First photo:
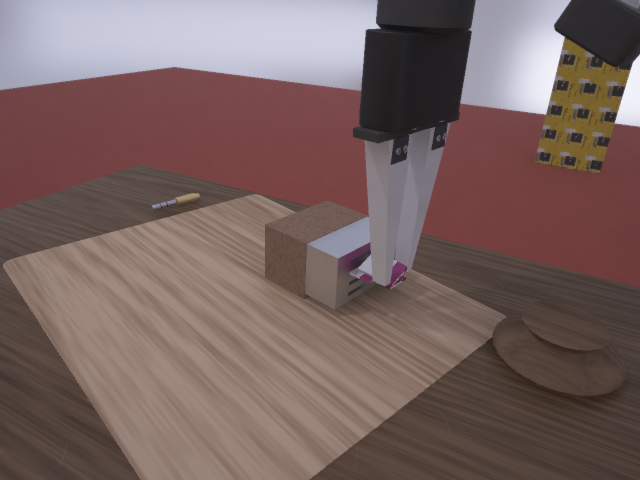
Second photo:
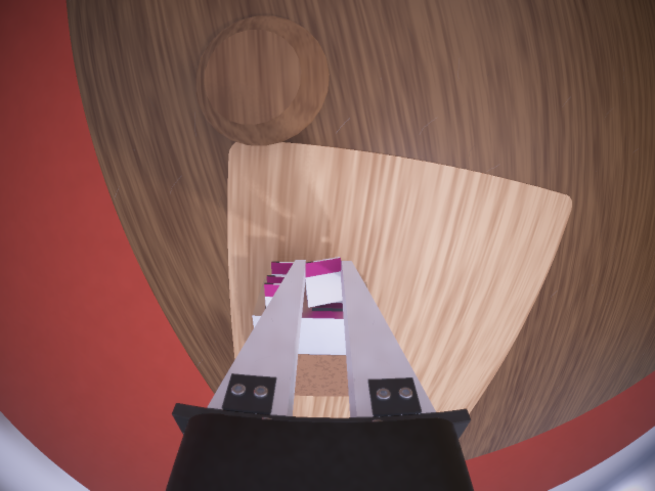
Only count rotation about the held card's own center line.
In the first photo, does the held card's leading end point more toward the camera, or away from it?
Away
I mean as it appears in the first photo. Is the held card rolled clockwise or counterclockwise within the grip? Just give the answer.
Counterclockwise
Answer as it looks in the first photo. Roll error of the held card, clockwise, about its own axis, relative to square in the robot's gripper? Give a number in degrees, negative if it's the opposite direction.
-16.1
